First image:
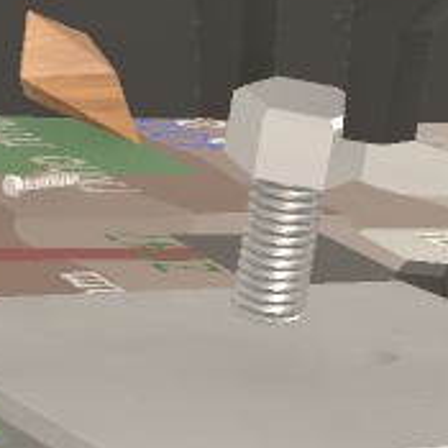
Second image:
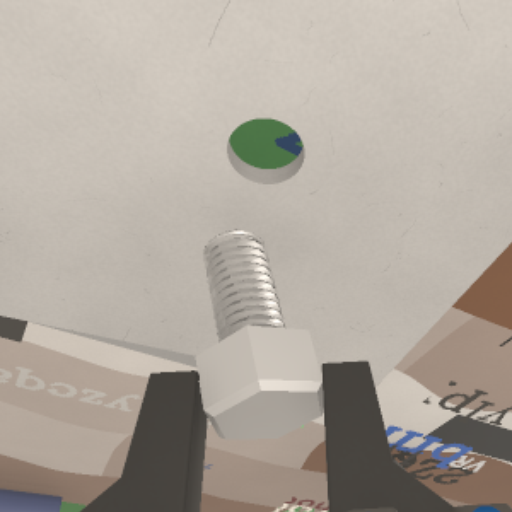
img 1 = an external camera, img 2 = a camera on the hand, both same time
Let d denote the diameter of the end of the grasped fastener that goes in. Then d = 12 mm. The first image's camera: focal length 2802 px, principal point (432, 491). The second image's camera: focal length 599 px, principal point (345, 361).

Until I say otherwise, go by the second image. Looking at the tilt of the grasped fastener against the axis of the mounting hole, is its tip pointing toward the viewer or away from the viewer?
toward
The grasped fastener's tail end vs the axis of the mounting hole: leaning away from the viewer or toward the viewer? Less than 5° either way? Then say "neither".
neither
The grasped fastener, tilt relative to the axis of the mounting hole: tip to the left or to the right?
left
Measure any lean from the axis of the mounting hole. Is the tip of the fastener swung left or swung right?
It's swung left.
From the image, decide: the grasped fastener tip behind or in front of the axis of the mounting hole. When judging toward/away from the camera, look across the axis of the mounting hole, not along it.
behind
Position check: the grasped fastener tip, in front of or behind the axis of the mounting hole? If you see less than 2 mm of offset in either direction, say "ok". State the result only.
behind
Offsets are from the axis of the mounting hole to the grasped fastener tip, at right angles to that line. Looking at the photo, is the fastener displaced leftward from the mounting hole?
Yes
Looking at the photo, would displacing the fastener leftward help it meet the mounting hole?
No
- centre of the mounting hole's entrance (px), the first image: (356, 355)
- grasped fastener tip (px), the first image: (266, 310)
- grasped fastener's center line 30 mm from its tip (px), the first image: (298, 131)
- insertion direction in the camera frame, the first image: [-0.08, 0.96, 0.26]
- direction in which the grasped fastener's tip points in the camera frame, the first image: [-0.19, 0.89, 0.42]
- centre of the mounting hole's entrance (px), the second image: (266, 152)
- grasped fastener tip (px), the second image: (234, 250)
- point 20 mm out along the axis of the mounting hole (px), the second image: (264, 232)
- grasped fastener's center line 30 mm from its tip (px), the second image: (263, 387)
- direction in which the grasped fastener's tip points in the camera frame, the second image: [-0.25, -0.84, 0.48]
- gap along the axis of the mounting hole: 8.1 mm
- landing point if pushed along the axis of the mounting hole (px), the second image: (236, 220)
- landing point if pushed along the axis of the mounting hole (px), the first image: (263, 360)
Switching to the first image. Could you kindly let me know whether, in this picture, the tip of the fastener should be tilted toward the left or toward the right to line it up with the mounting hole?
The tip should be tilted toward the right.
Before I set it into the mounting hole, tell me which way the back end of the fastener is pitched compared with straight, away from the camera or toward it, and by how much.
Toward the camera by 10.4°
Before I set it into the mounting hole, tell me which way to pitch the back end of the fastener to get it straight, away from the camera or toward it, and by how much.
Away from the camera by 10.4°
